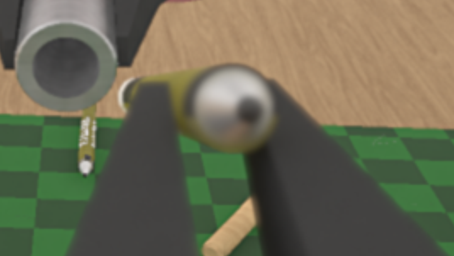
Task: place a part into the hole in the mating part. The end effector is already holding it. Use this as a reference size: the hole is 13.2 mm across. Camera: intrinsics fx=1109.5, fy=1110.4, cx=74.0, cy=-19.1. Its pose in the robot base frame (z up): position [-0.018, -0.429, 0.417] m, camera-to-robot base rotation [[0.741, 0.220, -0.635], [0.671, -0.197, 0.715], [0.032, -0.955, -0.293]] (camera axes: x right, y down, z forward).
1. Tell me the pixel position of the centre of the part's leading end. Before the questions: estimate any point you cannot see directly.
(137, 97)
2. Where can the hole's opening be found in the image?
(66, 67)
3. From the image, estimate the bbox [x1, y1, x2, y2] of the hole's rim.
[32, 37, 99, 97]
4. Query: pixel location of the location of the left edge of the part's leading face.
(123, 97)
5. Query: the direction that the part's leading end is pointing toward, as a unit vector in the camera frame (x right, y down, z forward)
[-0.01, 0.10, 1.00]
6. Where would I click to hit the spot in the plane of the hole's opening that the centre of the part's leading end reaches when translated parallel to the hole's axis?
(135, 65)
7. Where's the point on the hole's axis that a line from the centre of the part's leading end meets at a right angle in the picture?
(64, 99)
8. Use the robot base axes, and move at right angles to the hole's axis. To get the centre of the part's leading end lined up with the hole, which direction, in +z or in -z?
-z
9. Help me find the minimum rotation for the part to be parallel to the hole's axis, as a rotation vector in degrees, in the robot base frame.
[21, 18, -1]
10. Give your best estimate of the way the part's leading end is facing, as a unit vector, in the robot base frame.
[-0.62, 0.69, -0.38]
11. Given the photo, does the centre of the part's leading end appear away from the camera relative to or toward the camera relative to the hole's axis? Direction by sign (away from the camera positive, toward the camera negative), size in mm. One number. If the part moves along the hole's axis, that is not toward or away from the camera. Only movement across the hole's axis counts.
-0.3
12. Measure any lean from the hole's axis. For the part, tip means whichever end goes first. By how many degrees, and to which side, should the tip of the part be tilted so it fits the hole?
2° to the right
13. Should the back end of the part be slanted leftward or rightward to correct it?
It should be slanted leftward.
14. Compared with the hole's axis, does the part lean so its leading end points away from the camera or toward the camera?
away
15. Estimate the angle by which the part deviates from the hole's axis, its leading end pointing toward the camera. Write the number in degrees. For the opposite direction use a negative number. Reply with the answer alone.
-27
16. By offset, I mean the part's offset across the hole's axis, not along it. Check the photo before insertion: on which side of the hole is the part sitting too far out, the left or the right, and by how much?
The right, 13.3 mm
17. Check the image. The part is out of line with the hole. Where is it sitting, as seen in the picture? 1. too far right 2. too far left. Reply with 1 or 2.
1
